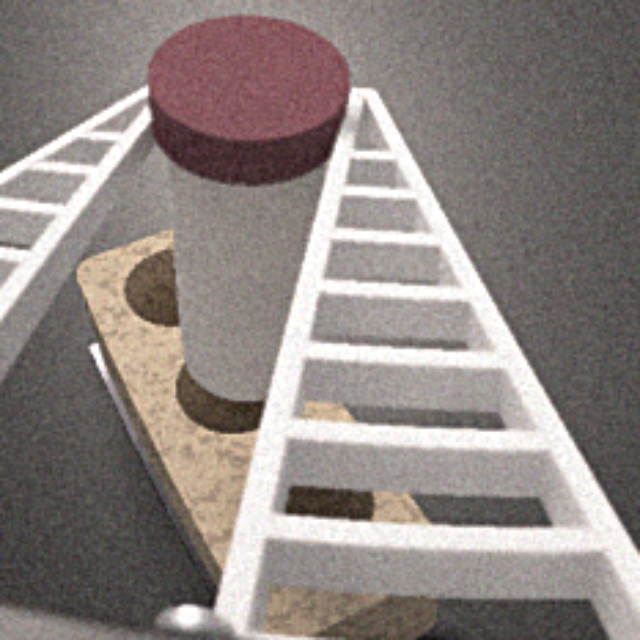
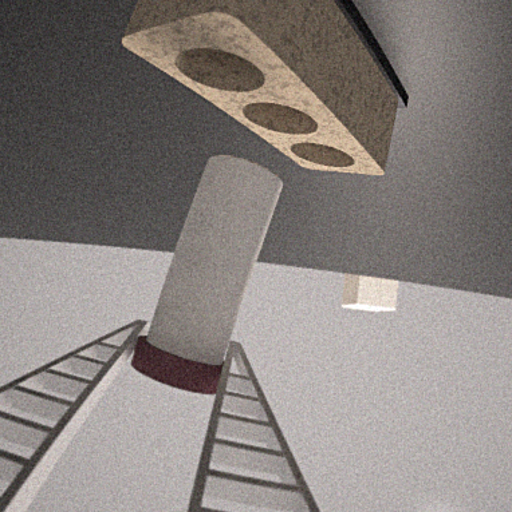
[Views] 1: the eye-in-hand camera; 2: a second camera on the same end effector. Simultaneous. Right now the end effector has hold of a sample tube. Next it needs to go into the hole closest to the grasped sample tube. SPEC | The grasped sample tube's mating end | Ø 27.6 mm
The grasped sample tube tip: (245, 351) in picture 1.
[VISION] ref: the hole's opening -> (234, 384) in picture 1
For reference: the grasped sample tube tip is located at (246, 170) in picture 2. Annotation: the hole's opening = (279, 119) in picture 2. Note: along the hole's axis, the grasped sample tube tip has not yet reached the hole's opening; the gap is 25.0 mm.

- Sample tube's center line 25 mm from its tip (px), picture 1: (245, 277)
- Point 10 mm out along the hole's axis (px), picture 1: (230, 359)
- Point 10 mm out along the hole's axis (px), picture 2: (273, 143)
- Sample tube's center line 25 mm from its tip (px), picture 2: (222, 236)
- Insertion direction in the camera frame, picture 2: [0.23, -0.97, -0.07]
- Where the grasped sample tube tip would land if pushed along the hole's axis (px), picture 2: (263, 107)
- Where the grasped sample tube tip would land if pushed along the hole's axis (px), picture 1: (256, 415)
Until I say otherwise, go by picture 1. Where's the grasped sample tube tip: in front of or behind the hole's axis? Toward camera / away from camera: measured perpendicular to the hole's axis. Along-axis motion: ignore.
In front
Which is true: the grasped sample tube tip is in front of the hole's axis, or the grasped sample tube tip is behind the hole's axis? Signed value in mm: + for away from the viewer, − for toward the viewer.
-10.1
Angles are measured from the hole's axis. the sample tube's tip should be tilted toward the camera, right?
yes
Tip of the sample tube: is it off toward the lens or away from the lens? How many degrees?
Away from the lens, 4°
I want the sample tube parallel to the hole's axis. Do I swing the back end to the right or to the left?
Left
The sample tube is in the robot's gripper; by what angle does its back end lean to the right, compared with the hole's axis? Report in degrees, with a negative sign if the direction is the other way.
5
